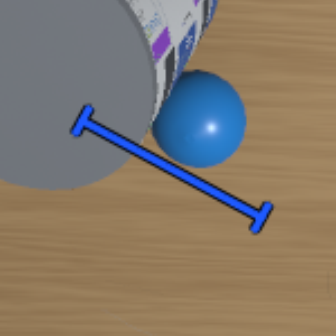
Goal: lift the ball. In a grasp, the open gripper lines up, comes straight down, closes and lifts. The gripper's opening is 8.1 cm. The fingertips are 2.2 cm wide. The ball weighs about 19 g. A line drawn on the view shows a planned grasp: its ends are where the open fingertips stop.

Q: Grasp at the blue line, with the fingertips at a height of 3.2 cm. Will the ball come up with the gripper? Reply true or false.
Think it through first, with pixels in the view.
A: Open fingertips: (82, 120) and (261, 217)
Way in: clear.
The fingers overlap it by 0.5 cm from their tips.
They meet a corner or a slope.
That's too steep for friction to hold.
Answer: false
